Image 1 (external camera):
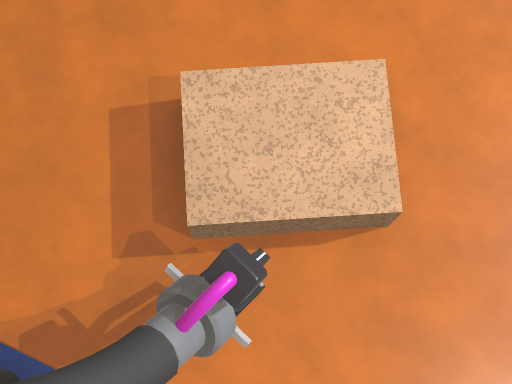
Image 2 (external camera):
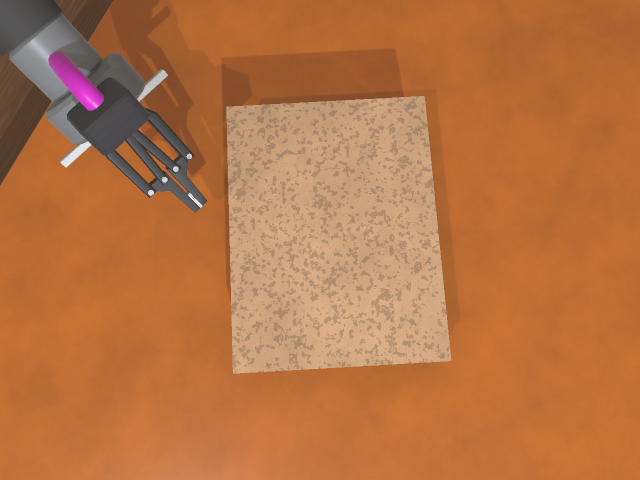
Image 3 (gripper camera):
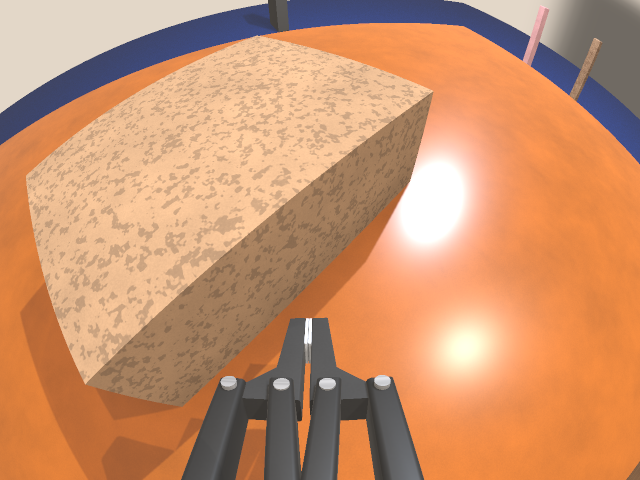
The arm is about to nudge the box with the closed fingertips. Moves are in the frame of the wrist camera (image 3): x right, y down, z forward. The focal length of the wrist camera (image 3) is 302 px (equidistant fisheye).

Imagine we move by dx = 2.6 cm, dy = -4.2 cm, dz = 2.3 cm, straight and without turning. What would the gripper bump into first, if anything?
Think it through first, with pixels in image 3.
Path of the gripper's tip: (309, 328) to (367, 224)
Height above the table: 4.6 cm to 4.9 cm
Nothing is in the way.
Answer: Nothing

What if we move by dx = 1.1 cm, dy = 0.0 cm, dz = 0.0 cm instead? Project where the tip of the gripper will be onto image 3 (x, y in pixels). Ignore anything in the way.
(337, 328)

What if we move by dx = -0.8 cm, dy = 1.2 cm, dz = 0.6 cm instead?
(290, 351)
